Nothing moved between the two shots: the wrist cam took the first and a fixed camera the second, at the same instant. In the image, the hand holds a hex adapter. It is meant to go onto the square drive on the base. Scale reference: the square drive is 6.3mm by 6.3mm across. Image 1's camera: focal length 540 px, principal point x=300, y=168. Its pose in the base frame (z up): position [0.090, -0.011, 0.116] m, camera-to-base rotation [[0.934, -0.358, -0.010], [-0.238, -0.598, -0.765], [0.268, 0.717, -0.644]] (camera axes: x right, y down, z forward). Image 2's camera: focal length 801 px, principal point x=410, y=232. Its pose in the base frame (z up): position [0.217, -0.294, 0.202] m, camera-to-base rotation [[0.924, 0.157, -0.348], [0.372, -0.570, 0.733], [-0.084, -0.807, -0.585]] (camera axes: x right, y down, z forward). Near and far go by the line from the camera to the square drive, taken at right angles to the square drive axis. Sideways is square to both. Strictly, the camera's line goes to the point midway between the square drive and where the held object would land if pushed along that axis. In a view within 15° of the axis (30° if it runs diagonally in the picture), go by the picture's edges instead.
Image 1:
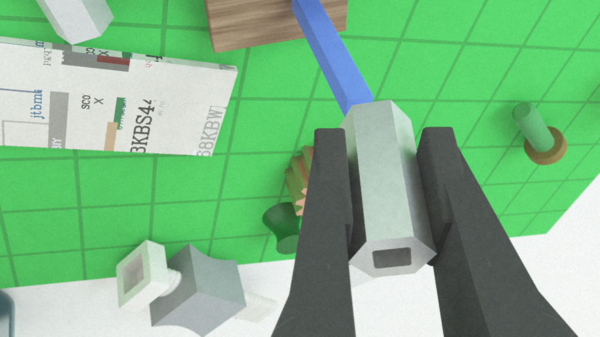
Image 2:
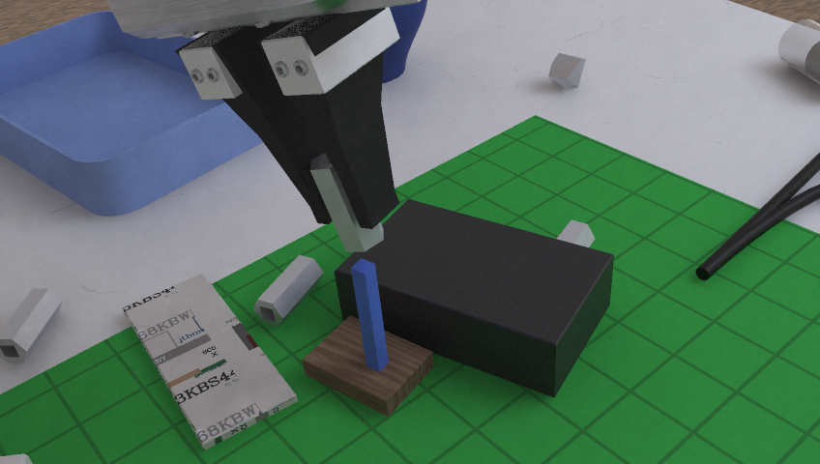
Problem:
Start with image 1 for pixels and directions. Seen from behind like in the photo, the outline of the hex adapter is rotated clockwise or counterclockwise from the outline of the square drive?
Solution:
counterclockwise

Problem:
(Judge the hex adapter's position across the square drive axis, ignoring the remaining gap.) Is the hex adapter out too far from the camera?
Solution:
No

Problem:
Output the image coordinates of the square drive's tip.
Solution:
x=359, y=108

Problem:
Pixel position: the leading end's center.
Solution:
x=373, y=123

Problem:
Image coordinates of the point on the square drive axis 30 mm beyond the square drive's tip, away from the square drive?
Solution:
x=411, y=206

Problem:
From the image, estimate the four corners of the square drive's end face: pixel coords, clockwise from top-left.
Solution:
x=347, y=100, x=373, y=95, x=371, y=115, x=345, y=120

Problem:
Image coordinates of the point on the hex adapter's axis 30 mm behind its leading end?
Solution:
x=390, y=244

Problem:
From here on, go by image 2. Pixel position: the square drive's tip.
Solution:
x=362, y=265

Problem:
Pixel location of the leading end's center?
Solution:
x=365, y=240

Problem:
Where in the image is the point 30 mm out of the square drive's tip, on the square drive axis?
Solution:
x=352, y=194

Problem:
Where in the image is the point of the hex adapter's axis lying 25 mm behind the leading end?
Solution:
x=339, y=179

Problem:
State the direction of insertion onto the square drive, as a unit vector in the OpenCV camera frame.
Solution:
[0.08, 0.81, 0.59]

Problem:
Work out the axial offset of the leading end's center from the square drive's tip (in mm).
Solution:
8.8 mm

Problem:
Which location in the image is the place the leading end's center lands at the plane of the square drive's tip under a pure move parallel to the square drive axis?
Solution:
x=368, y=260

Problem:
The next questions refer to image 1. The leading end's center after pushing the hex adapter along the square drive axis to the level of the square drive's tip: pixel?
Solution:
x=359, y=97

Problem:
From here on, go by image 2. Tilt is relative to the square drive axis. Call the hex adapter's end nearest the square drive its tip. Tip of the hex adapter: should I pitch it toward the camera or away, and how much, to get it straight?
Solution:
Away, 8°

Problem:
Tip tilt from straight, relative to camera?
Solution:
8° toward the camera.
